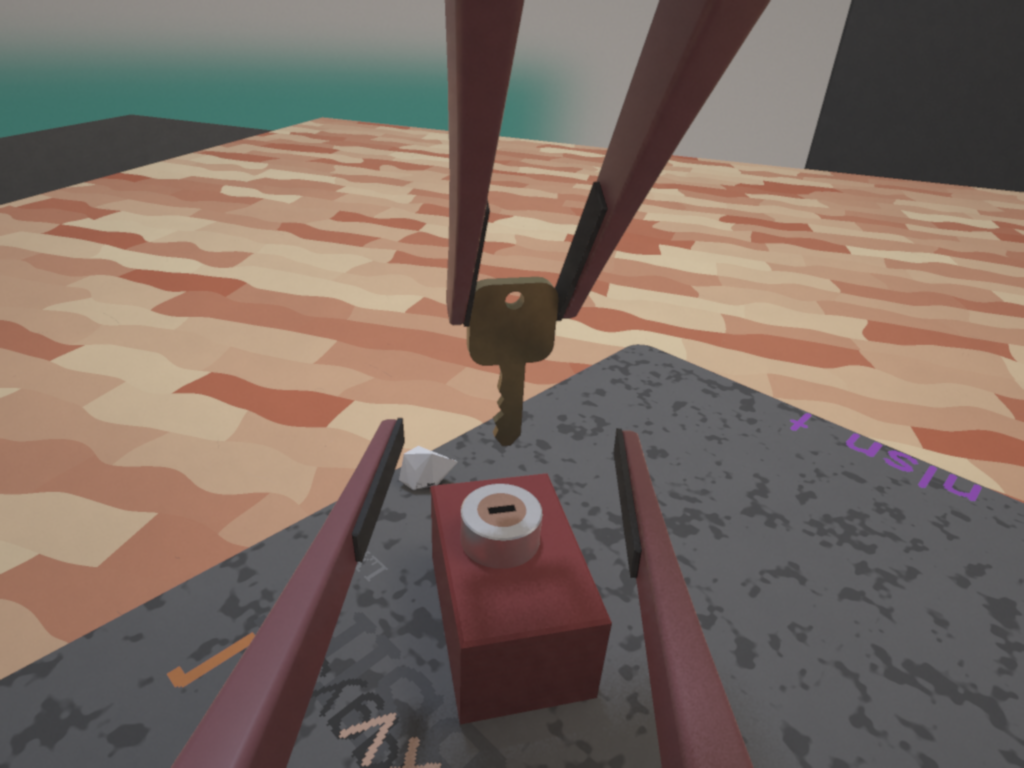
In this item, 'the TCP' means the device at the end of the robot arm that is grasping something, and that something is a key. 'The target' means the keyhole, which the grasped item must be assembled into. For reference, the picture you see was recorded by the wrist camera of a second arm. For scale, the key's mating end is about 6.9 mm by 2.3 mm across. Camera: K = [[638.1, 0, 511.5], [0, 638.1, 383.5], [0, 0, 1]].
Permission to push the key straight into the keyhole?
Yes. It's lined up and straight, so slide it straight in.
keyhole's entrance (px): (501, 509)
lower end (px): (505, 443)
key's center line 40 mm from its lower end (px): (513, 290)
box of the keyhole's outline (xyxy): [487, 504, 516, 514]
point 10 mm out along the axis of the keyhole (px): (503, 479)
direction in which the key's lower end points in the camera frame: [-0.05, 0.85, 0.52]
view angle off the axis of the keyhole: 48°
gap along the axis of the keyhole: 21 mm
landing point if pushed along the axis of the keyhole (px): (501, 509)
